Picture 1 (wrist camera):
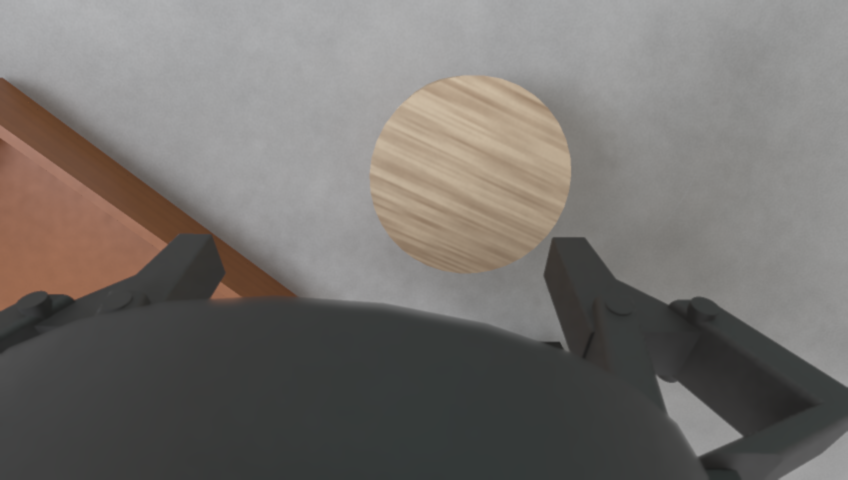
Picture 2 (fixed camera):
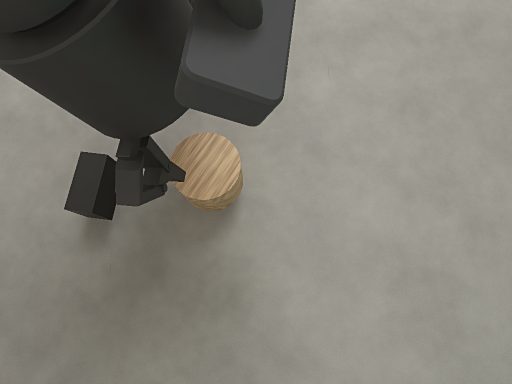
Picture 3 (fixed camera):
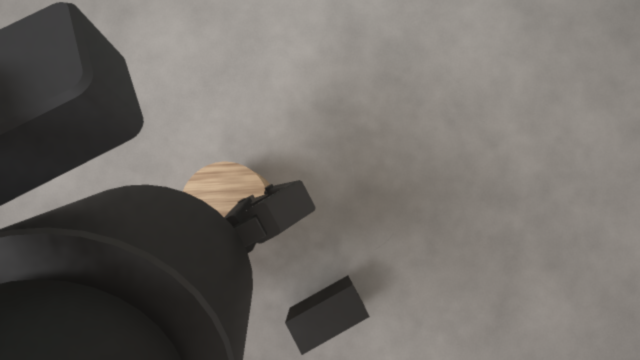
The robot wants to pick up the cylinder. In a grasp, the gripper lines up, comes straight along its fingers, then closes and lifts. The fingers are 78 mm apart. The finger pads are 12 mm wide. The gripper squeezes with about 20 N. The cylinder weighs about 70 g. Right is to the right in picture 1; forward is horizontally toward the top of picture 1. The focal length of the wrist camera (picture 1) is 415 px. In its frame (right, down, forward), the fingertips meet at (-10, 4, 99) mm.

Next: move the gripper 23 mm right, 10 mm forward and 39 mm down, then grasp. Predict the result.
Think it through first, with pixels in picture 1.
Open fingertips: (343, 177) and (591, 179)
Their height above the table: 33 mm
Way in: clear.
The fingers overlap it by 13 mm from their tips.
Width at the pads: 57 mm
Once gripped, the pads press on it head-on.
Weight: about 70 g
Center of mass: (463, 167)
The pads can hold that.
Answer: It's held firmly, and lifts cleanly.

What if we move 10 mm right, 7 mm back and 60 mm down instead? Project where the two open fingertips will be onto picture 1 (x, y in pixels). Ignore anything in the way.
(322, 210) and (529, 212)

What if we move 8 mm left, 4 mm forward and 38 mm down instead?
(247, 196) and (491, 198)

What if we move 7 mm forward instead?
(213, 226) and (550, 228)

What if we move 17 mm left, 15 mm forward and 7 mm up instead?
(109, 202) and (480, 205)
